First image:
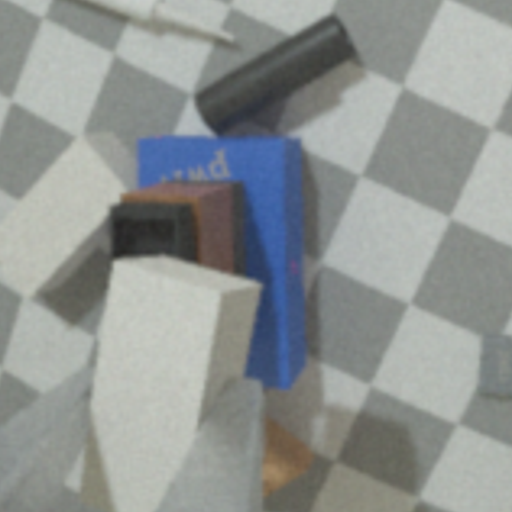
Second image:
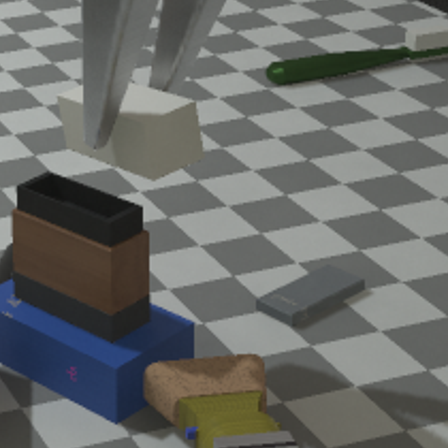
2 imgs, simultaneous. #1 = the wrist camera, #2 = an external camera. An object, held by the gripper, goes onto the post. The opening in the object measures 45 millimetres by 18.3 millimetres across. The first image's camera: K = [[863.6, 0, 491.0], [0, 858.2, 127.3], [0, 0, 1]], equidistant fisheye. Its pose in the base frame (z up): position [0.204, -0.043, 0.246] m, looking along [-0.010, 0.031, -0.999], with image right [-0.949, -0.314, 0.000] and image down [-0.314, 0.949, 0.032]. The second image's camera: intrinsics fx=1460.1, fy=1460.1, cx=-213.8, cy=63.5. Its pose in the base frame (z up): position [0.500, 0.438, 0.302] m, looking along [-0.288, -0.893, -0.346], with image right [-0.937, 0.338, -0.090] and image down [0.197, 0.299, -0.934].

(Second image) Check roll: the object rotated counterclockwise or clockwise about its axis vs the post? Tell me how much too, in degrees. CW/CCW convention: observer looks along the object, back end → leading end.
Clockwise, 12°

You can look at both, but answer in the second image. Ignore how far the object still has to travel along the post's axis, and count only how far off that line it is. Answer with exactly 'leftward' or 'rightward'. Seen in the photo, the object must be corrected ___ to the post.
leftward

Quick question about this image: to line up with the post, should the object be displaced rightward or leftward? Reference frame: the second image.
It should be displaced leftward.

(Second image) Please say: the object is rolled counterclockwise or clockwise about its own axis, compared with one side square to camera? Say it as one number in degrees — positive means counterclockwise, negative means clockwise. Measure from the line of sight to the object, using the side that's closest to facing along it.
+35

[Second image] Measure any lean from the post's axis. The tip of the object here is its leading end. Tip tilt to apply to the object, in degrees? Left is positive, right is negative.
+9°

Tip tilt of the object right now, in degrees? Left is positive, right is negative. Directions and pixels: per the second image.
-9°

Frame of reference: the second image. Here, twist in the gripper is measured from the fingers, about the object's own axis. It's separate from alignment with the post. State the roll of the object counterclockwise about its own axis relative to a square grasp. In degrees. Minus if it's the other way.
-12
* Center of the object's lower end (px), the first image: (190, 383)
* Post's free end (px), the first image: (146, 303)
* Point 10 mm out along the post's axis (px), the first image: (129, 314)
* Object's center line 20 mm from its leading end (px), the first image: (147, 402)
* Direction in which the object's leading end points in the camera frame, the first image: [0.08, 0.10, 0.99]
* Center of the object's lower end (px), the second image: (133, 153)
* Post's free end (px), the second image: (78, 196)
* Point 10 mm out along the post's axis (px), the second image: (77, 170)
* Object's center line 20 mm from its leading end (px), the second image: (124, 101)
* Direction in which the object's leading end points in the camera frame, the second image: [0.23, 0.93, 0.28]
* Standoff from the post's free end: 15.0 mm
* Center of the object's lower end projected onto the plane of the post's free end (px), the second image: (134, 192)
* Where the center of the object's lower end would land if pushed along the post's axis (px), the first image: (212, 362)

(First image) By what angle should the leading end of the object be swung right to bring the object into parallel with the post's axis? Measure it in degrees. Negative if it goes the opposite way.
-4

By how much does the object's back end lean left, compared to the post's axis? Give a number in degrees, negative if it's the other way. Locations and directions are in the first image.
+4
